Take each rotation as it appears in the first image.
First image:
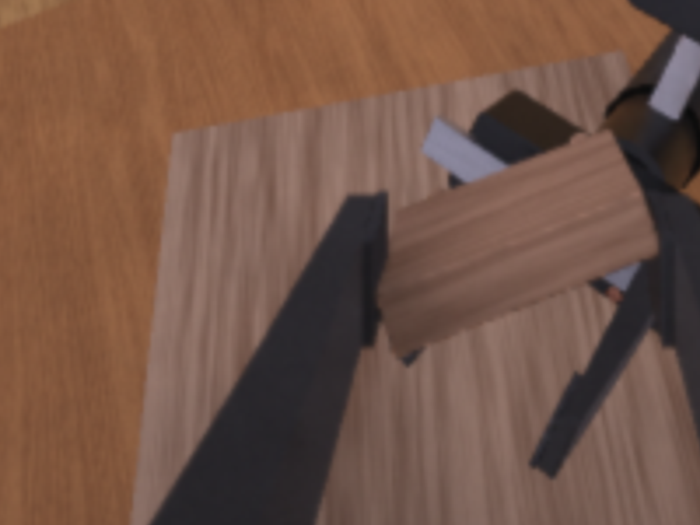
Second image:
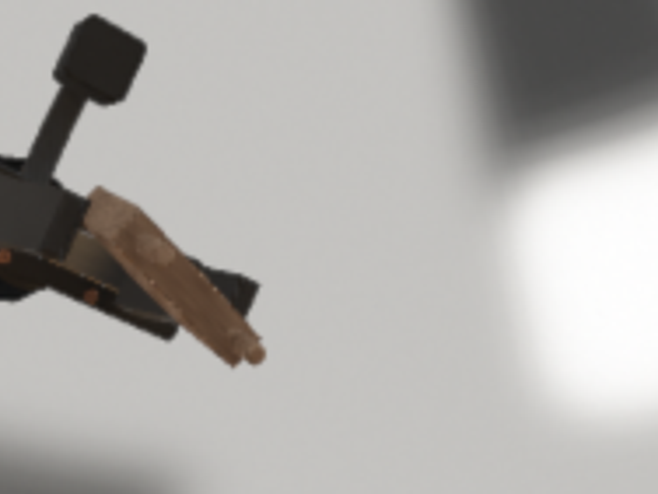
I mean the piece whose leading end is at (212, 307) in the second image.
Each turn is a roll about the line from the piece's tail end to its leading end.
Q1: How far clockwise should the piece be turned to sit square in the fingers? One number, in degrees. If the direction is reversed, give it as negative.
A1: 20
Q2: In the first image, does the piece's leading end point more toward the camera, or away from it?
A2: away
